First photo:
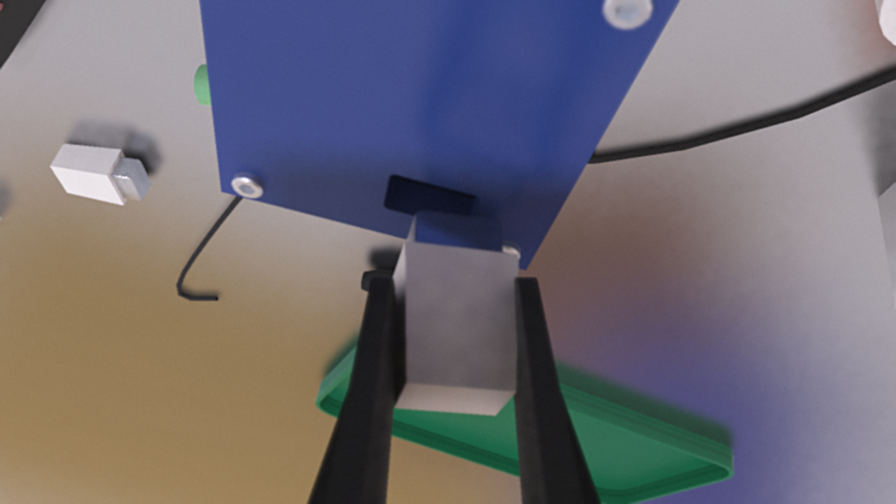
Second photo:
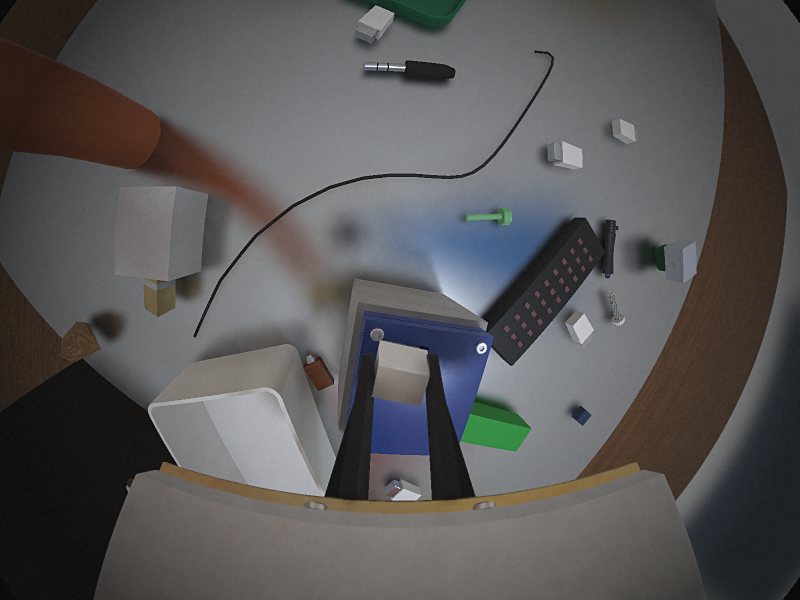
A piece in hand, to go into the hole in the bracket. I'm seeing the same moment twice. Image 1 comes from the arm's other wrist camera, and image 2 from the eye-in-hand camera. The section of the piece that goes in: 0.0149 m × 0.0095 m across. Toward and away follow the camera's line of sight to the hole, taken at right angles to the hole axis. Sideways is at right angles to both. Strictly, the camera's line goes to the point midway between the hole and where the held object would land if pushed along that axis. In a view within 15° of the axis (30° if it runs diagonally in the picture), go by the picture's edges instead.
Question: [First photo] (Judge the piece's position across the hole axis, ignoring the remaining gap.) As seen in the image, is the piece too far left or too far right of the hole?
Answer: Too far right
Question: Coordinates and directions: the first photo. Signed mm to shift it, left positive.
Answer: 4.8 mm
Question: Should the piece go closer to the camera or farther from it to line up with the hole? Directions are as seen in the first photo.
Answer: Closer
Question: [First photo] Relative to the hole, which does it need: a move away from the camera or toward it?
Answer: toward
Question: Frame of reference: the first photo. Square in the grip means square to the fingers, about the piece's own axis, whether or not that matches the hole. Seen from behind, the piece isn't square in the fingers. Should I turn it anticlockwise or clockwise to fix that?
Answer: anticlockwise
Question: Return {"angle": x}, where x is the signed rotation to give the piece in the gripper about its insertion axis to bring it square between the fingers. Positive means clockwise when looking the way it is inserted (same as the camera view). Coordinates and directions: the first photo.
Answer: {"angle": -13}
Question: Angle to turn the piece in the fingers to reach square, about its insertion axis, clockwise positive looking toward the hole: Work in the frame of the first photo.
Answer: -13°
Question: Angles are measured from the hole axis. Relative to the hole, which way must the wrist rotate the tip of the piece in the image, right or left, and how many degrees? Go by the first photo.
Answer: Right, 10 degrees
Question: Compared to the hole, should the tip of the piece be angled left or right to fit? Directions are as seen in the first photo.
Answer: Right.
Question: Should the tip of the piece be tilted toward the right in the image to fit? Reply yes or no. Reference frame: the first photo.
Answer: yes
